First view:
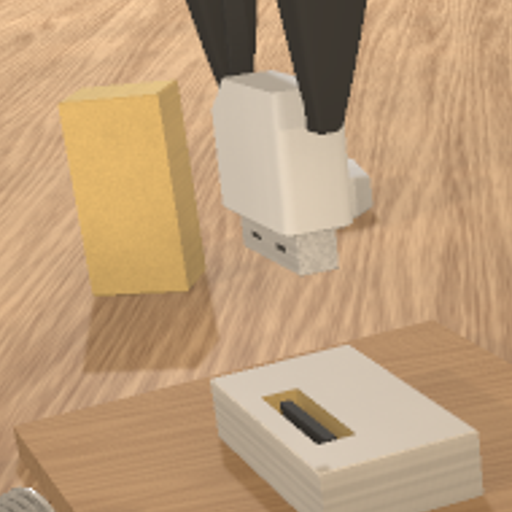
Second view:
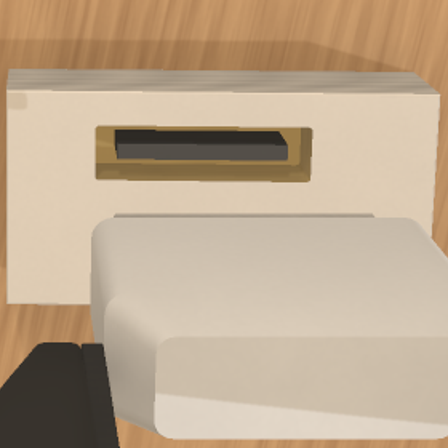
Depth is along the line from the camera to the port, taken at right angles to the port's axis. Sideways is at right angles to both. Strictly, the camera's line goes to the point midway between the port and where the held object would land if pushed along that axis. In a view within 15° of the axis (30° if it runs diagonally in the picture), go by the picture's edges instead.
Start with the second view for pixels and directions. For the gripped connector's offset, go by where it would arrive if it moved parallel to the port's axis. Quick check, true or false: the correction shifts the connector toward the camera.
True
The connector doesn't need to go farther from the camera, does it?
No, it doesn't.
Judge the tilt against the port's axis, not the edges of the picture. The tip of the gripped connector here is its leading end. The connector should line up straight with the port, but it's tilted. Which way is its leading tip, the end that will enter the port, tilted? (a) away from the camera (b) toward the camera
b
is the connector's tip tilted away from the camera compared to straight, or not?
no
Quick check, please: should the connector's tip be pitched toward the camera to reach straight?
No
